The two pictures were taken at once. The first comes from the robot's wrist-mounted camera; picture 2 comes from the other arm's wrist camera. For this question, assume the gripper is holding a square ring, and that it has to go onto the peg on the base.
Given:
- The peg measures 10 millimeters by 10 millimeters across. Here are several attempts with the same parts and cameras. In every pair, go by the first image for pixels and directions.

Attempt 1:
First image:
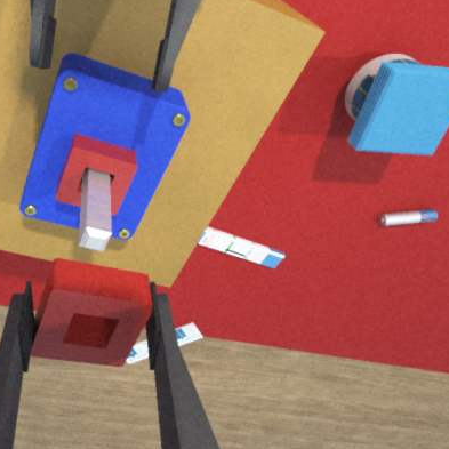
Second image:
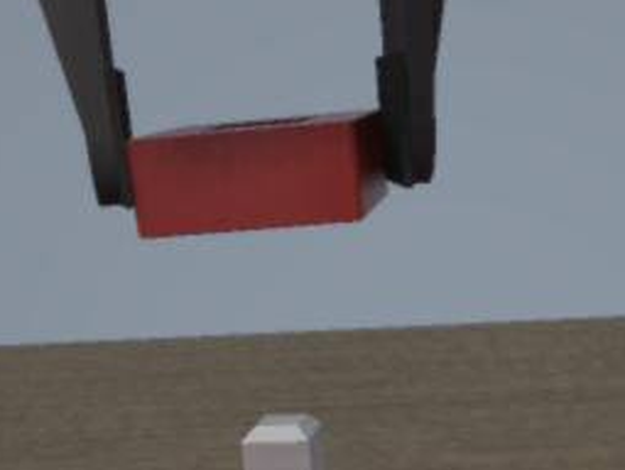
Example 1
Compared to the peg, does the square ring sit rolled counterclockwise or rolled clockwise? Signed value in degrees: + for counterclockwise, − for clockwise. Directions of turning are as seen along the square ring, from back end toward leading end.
2
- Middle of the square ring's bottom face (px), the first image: (89, 298)
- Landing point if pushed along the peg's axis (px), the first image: (91, 234)
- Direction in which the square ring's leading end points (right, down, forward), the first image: [-0.10, -0.57, 0.82]

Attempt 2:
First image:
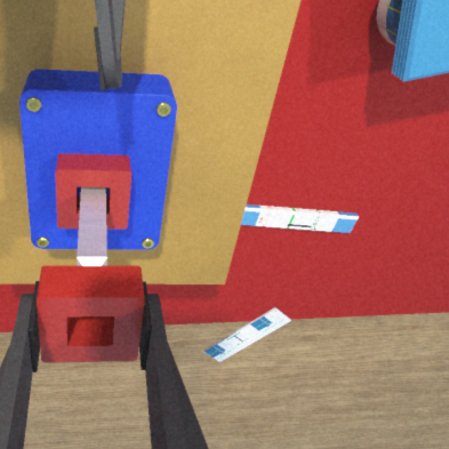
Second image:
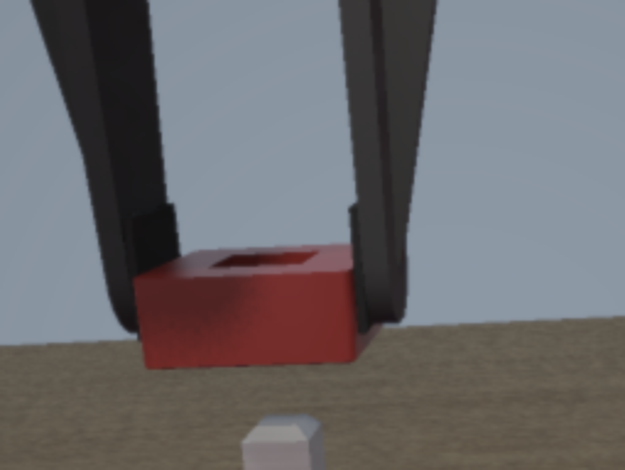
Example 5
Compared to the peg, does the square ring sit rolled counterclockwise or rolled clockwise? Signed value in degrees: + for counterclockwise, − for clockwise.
0
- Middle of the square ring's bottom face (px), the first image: (91, 298)
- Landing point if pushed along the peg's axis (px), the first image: (91, 272)
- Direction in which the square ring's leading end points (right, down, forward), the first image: [-0.06, -0.58, 0.81]

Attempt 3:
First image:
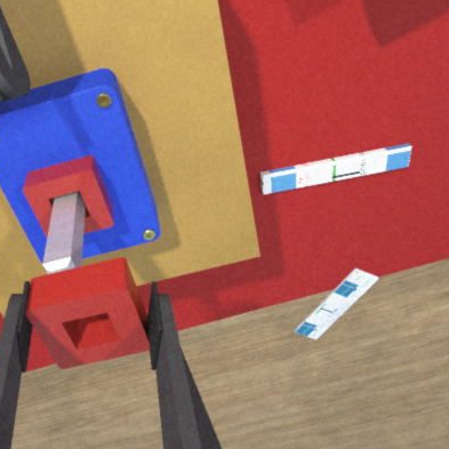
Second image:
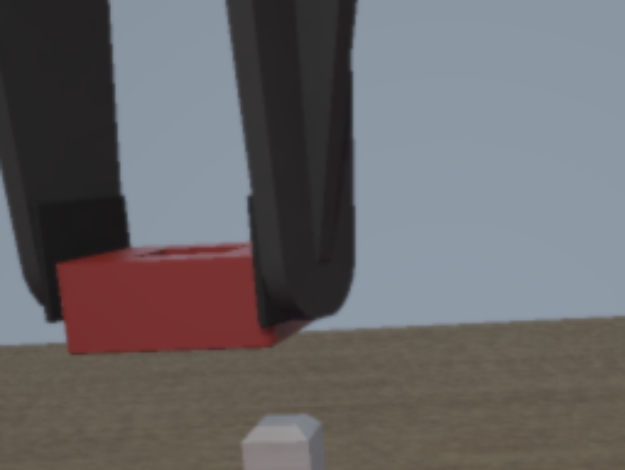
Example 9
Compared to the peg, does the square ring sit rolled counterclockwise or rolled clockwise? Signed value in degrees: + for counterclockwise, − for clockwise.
-1
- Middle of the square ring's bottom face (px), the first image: (91, 298)
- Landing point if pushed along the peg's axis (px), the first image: (92, 269)
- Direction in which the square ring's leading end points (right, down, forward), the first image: [-0.07, -0.58, 0.81]

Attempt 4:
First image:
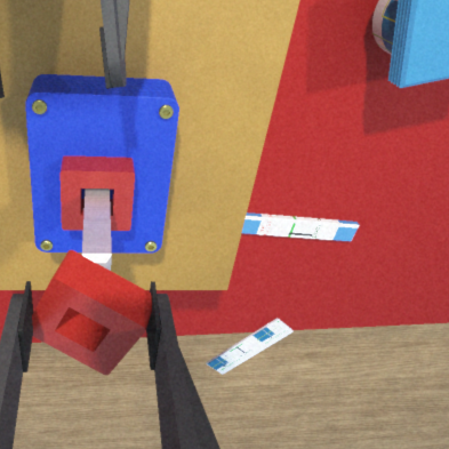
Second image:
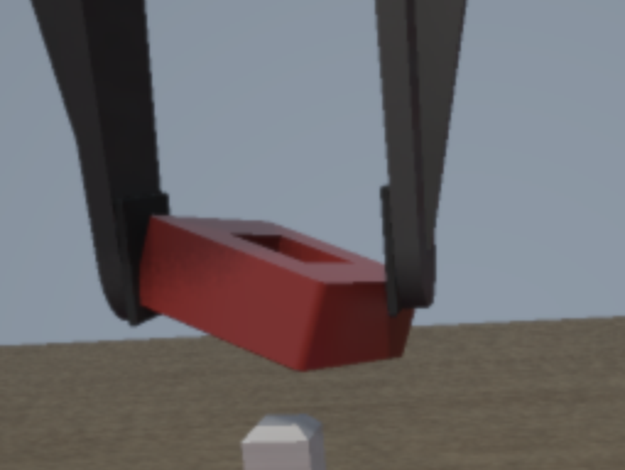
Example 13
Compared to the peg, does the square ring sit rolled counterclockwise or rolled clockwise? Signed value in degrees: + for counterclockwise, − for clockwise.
-21
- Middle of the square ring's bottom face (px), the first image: (96, 299)
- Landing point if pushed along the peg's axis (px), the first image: (96, 269)
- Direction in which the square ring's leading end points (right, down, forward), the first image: [0.27, -0.54, 0.80]
